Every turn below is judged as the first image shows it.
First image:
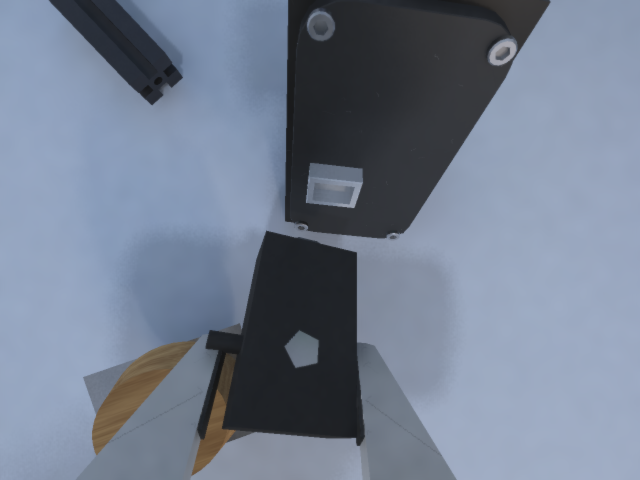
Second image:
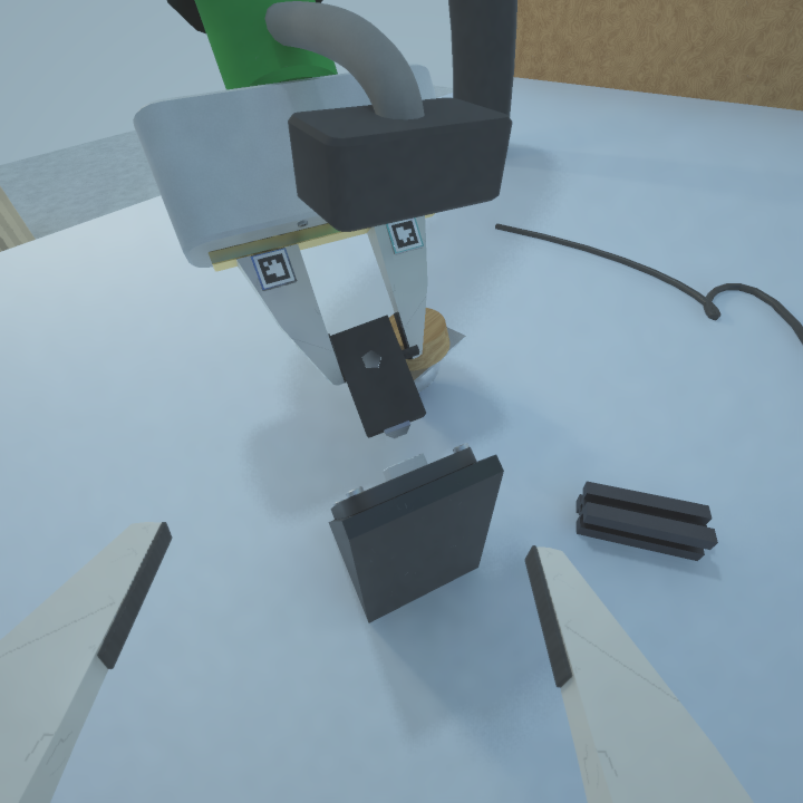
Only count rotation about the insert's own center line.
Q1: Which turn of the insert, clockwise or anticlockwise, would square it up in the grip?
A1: Anticlockwise
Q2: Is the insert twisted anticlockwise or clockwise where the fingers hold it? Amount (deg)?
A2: 13° clockwise
